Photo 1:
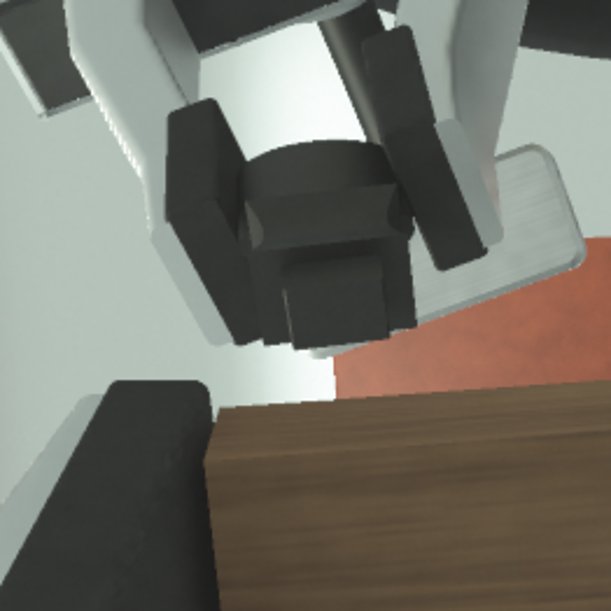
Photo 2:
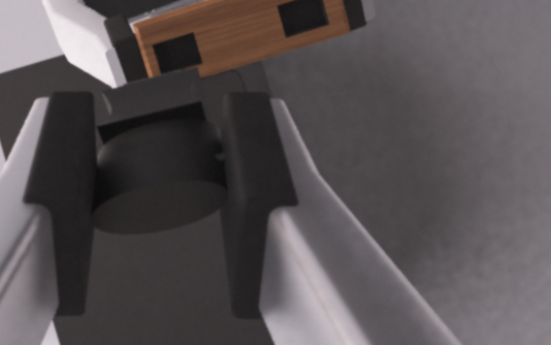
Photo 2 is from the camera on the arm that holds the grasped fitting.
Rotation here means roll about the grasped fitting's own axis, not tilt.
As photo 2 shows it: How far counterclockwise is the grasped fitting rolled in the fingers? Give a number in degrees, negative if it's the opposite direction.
16
